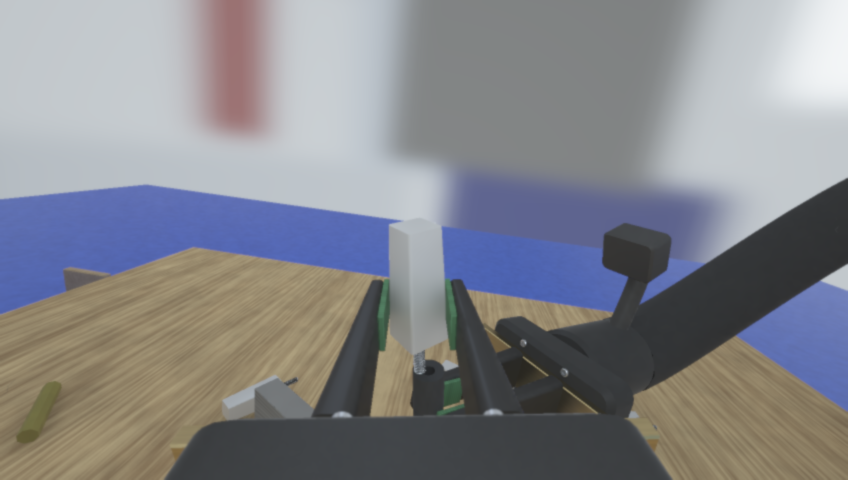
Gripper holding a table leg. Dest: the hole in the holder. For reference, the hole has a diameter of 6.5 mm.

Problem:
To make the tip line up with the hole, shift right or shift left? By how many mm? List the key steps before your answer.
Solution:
Tip at x=419, y=370, hole at x=428, y=370
Gap along the axis ≈ 0.2 mm
Pushed straight in, it lands at x=419, y=370
Its miss has a component of 8.8 px left
Scale that way ≈ 1.98 px/mm
Offset = 8.8 / 1.98 = 4.4 mm
=> Right, 4.4 mm
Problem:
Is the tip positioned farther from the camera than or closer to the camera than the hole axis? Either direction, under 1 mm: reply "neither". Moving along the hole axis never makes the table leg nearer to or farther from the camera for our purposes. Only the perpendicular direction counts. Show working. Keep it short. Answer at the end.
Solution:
Tip at x=419, y=370, hole at x=428, y=370
Gap along the axis ≈ 0.2 mm
Pushed straight in, it lands at x=419, y=370
Its miss has a component of 0.4 px closer to the camera
Scale that way ≈ 1.4 px/mm
Offset = 0.4 / 1.4 = 0.3 mm
=> neither
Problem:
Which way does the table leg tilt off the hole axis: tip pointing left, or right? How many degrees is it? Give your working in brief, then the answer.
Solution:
Tip at x=419, y=370
50 mm back along its center line: x=416, y=281
If it were straight, that would be at x=419, y=281
The difference has a component of 2.6 px left
At about 2.21 px/mm, that's 2.6 / 2.21 = 1.2 mm
Its rear end leans asin(1.2 / 50) = 1° that way, so its tip points right
=> Right, 1°
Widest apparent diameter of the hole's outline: 13 px
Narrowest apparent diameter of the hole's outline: 9 px
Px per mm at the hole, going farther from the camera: 1.4
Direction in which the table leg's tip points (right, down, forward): [0.02, 0.93, 0.35]
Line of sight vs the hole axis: 49°
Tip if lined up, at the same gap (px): x=428, y=369
